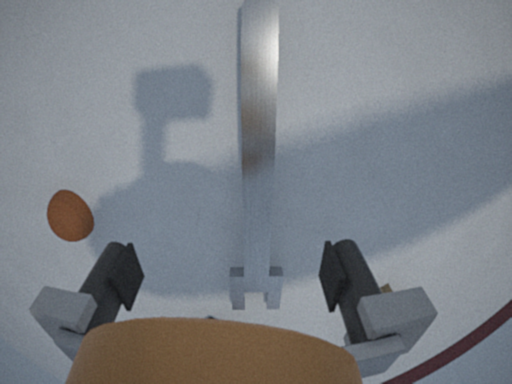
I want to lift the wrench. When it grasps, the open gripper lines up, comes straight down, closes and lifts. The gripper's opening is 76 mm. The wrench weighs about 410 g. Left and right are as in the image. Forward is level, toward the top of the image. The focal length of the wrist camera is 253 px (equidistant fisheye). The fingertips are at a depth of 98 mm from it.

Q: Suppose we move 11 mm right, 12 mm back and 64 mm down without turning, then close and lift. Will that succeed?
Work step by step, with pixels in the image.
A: Open fingertips: (193, 207) and (310, 205)
Their height above the table: 6 mm
Way in: clear.
The fingers overlap it by 5 mm from their tips.
Width at the pads: 18 mm
Once gripped, the pads press on it head-on.
Weight: about 410 g
Center of mass: (257, 206), 0 mm horizontally from the middle of where it's gripped
The pads can hold that.
Answer: Yes.

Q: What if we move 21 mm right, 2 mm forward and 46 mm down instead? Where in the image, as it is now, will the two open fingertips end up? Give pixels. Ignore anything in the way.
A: (202, 202) and (337, 199)

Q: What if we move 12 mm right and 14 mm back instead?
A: (171, 284) and (340, 279)
